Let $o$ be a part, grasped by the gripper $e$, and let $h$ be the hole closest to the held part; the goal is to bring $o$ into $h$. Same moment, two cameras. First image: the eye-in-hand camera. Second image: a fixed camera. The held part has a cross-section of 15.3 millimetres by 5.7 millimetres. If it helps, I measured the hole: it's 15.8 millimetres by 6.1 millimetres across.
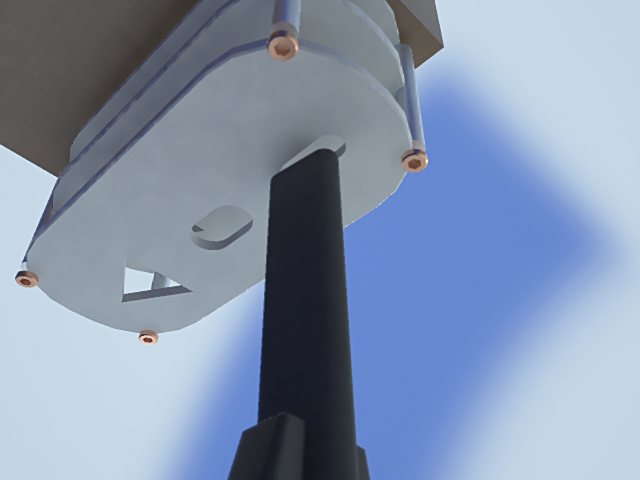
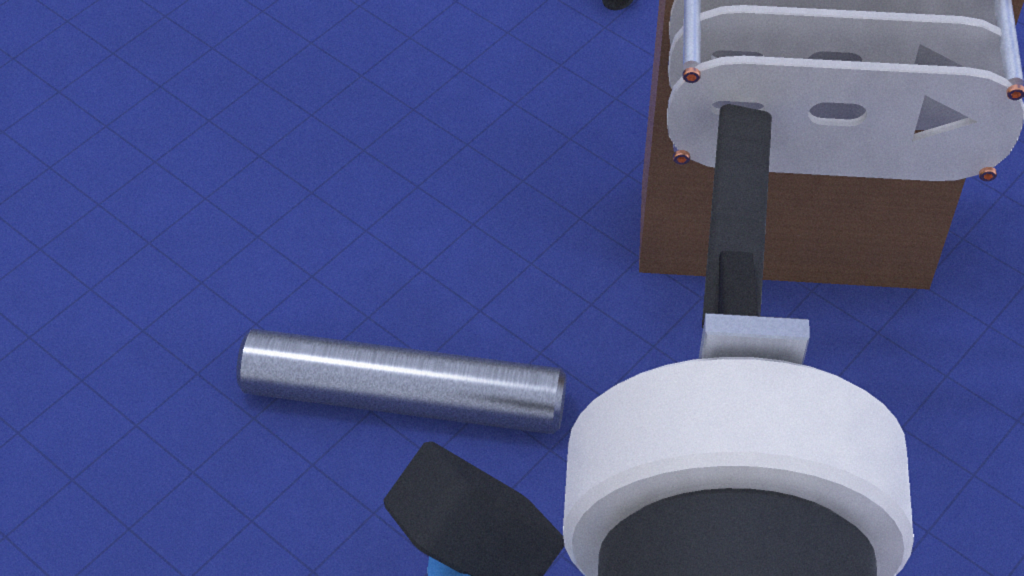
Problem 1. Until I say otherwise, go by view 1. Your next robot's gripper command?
Tilt the part's rear end 2.9° to the far side, pivoting on its tip. Turn it 8.6° counterclockwise, as seen from its rear end. Move the part 1.6 mm right and 1.5 mm to the near side. Then slide it straight in.

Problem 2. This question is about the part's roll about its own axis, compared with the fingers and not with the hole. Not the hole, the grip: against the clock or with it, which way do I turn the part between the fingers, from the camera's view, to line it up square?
against

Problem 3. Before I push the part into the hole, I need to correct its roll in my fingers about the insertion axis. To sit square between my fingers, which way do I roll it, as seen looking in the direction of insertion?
Counterclockwise
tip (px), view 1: [303, 171]
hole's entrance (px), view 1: [312, 160]
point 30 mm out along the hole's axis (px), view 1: [307, 280]
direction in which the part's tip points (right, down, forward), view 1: [-0.02, -0.71, 0.70]
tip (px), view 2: [745, 114]
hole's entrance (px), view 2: [738, 109]
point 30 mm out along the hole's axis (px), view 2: [738, 187]
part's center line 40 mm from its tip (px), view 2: [738, 221]
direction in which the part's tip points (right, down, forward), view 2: [0.14, -0.80, 0.59]
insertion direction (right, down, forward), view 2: [0.08, -0.80, 0.60]
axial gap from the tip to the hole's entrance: 1.7 mm
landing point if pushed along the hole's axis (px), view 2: [745, 109]
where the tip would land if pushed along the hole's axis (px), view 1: [304, 165]

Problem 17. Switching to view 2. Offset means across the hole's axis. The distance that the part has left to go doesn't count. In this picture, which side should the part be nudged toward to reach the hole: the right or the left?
It should be nudged toward the left.

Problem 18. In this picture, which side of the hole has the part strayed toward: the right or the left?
It has strayed toward the right.
